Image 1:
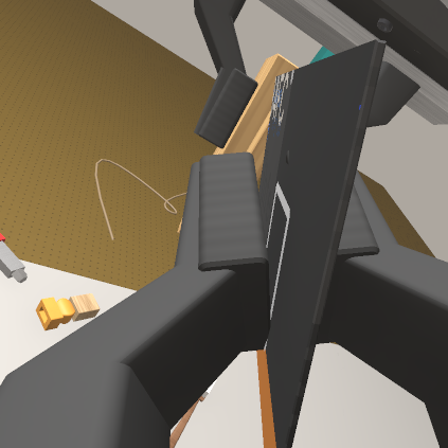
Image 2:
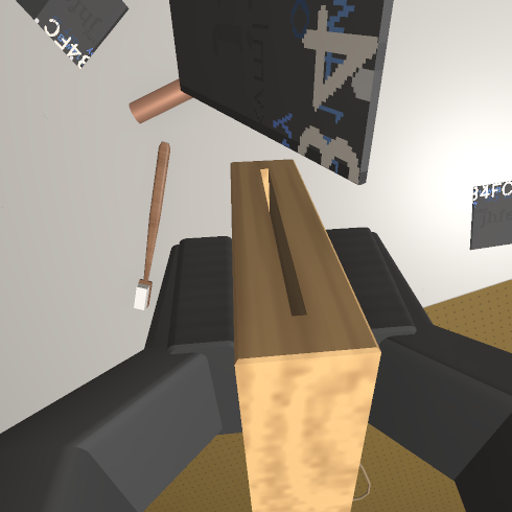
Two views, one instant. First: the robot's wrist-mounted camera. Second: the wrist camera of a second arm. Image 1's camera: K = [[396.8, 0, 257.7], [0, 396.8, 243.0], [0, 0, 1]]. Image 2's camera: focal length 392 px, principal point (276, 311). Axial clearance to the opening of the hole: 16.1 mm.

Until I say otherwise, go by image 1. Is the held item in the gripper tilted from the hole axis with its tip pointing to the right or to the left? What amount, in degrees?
1 deg right
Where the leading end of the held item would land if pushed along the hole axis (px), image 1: (259, 161)

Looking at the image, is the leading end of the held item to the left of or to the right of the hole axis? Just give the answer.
Right

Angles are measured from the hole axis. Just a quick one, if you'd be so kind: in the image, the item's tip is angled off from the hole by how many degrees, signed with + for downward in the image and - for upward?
+2°

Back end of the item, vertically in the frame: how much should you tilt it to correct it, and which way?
2°, down
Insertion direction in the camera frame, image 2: [0.02, 0.79, 0.61]
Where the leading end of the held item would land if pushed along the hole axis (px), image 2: (249, 227)
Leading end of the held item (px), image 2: (242, 122)
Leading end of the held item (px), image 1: (263, 172)
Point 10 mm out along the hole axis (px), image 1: (244, 168)
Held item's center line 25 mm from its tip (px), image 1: (269, 191)
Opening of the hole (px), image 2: (276, 218)
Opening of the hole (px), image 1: (243, 161)
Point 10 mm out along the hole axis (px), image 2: (274, 159)
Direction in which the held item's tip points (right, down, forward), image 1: [-0.05, -0.36, 0.93]
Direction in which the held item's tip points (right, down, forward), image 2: [-0.01, 0.78, 0.62]
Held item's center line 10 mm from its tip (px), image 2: (239, 36)

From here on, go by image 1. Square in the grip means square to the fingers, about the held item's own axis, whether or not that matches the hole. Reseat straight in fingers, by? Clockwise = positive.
-13°

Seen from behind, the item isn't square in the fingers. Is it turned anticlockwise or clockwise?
clockwise

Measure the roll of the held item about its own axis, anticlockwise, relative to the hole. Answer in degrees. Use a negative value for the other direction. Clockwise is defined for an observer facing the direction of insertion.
23

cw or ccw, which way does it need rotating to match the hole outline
cw
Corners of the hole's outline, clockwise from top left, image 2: (260, 169), (268, 169), (306, 312), (291, 313)
